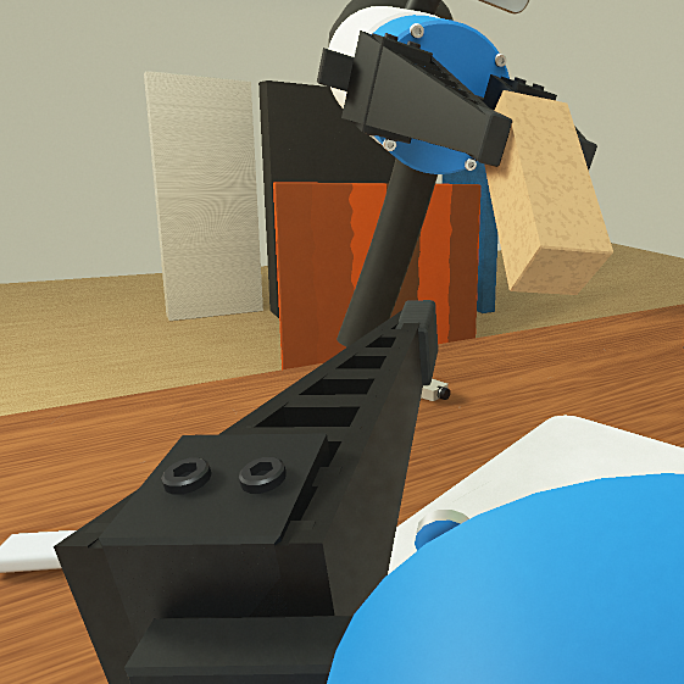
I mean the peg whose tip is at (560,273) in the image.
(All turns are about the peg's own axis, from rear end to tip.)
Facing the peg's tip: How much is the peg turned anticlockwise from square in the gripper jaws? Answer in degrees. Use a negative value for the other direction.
7
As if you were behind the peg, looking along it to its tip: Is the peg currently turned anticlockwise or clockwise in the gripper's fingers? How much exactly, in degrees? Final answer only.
clockwise, 7 degrees
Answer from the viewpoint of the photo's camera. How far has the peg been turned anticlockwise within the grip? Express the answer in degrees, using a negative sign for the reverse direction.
7
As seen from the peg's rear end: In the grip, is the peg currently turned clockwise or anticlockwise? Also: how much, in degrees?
clockwise, 7 degrees
